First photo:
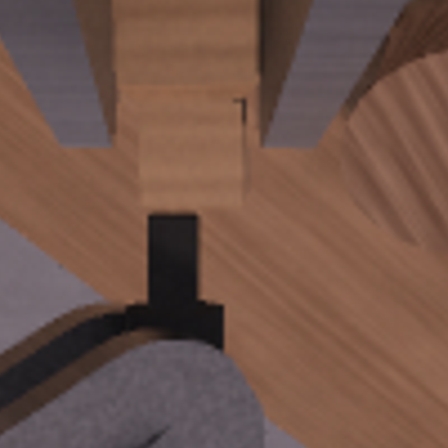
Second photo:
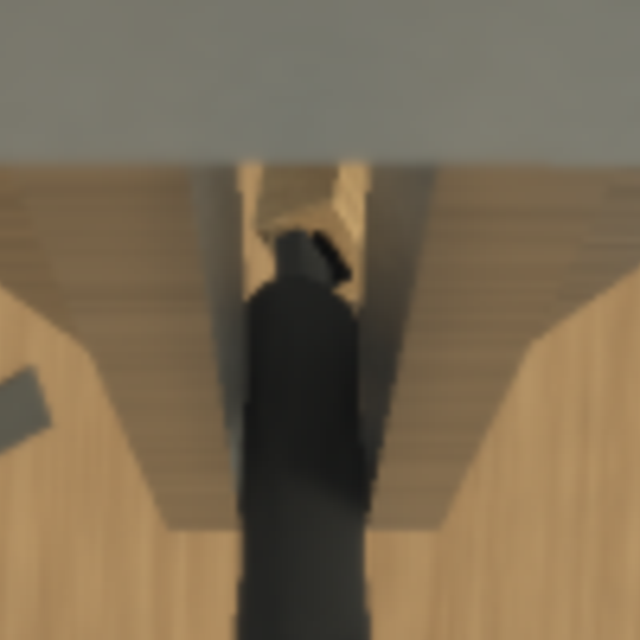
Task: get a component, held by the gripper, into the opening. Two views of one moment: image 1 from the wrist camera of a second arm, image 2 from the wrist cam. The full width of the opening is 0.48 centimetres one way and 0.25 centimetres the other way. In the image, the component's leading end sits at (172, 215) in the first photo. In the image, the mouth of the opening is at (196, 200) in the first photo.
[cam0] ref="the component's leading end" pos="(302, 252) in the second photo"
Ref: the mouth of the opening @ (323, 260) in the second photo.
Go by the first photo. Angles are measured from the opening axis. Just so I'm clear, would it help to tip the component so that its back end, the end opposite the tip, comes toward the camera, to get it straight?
No
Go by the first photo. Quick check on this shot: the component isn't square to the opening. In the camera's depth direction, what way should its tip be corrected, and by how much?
Toward the camera, 6°
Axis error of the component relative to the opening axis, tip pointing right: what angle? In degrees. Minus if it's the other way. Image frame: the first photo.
1
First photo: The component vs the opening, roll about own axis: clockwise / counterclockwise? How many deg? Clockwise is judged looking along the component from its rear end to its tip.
counterclockwise, 1 degree
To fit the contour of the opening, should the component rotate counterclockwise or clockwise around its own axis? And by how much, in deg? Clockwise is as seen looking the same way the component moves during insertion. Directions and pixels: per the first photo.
clockwise, 1 degree
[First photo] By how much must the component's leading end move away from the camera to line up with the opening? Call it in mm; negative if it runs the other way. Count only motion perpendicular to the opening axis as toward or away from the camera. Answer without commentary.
-1
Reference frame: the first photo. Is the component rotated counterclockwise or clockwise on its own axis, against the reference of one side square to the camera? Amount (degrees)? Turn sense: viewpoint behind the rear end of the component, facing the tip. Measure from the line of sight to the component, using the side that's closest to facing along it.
Hard to tell from this view: somewhere between 9 degrees clockwise and 33 degrees counterclockwise. I'd look again from closer, or from another side.
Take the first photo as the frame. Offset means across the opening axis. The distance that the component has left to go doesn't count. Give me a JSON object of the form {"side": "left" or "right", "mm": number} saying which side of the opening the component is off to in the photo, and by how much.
{"side": "left", "mm": 2}
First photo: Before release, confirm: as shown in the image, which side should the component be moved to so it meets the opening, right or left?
Right
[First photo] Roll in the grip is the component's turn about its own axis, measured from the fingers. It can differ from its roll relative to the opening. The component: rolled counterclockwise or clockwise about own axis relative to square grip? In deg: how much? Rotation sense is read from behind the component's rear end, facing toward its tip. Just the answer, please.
counterclockwise, 30 degrees
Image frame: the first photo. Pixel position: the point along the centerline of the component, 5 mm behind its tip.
(173, 269)
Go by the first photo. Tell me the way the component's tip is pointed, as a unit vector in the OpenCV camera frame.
[-0.02, -1.00, -0.08]
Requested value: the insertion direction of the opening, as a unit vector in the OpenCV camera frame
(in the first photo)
[-0.04, -0.98, -0.18]
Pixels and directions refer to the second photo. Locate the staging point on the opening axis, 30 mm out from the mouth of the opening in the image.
(286, 581)
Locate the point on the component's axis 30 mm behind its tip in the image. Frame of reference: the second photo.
(303, 560)
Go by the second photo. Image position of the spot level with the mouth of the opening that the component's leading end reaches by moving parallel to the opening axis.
(304, 240)
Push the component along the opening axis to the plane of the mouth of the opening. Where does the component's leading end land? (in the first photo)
(172, 200)
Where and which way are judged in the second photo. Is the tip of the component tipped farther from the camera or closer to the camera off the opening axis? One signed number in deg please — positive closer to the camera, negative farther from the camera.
-4
